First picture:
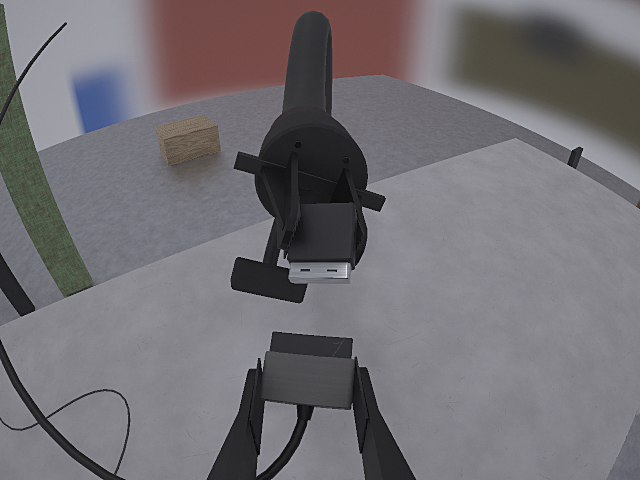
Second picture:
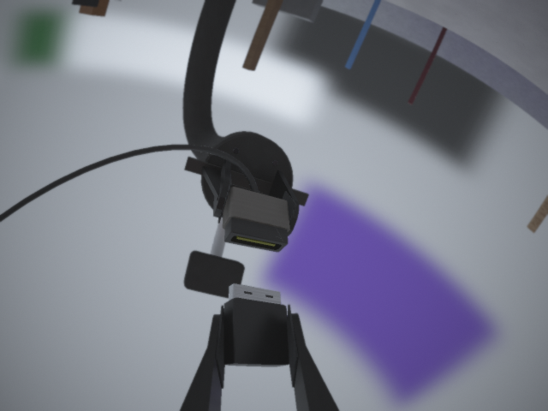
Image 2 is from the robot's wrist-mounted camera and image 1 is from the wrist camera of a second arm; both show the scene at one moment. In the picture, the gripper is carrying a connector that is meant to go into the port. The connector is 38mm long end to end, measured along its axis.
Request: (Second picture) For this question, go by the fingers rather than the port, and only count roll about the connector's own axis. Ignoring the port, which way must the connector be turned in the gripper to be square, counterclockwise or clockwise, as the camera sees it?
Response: It must be turned counterclockwise in the gripper.

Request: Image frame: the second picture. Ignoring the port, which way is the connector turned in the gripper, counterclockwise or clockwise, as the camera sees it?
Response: It's turned clockwise in the gripper.

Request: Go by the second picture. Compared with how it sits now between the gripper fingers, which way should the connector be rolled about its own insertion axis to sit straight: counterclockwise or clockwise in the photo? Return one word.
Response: counterclockwise

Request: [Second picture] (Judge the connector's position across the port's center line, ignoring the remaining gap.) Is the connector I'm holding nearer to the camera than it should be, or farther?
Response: It's farther than it should be.

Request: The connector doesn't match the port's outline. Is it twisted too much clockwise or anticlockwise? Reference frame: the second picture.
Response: clockwise

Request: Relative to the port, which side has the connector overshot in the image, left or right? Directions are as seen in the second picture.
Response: Left

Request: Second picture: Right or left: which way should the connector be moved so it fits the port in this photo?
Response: right

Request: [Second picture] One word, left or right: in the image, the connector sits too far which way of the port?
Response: left
